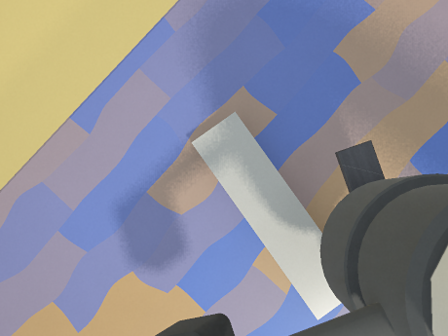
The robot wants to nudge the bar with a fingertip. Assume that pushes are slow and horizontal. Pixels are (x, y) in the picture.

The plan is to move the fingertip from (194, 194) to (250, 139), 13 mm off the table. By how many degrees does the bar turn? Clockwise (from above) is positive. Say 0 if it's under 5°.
27
